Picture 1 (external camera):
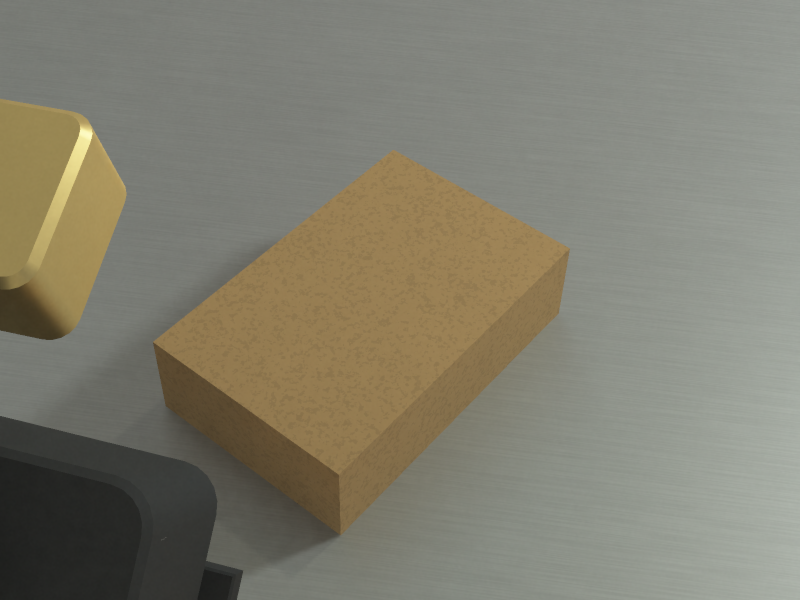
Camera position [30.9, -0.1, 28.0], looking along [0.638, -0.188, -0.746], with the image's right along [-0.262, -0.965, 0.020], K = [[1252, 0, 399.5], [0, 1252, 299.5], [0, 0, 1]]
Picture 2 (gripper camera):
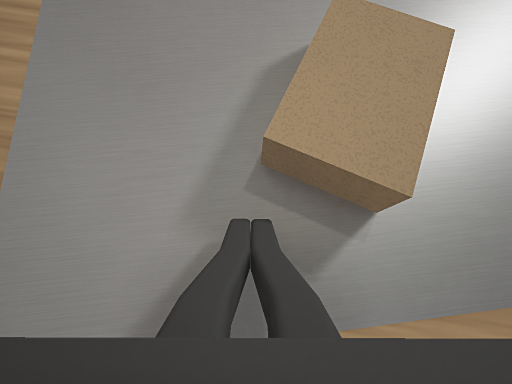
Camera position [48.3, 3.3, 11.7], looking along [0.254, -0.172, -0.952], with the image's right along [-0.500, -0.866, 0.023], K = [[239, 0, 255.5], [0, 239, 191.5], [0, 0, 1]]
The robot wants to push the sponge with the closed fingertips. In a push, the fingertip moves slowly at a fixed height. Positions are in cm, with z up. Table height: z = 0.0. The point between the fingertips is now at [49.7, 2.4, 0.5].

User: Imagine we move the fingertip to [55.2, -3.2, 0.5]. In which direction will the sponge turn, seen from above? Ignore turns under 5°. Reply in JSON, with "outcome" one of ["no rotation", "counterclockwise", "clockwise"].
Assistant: {"outcome": "clockwise"}
